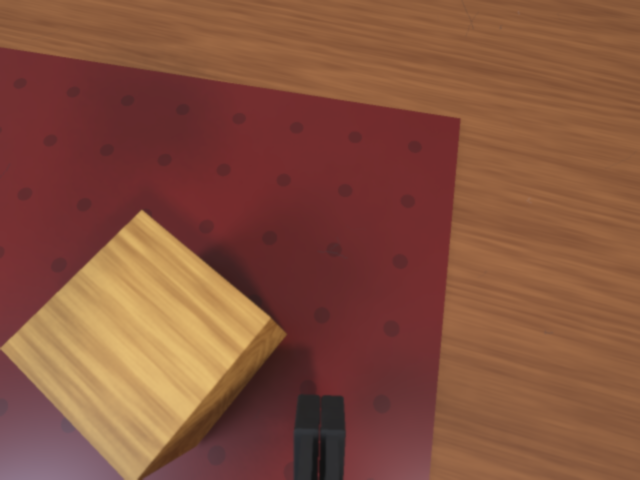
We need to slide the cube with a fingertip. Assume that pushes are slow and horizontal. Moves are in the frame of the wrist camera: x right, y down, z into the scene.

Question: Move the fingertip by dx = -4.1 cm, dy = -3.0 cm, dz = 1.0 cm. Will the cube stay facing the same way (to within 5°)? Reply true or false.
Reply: false

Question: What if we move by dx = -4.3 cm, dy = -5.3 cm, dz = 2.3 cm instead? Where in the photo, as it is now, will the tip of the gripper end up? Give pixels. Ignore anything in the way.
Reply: (214, 266)

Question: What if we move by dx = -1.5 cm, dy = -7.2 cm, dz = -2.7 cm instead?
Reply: (267, 210)
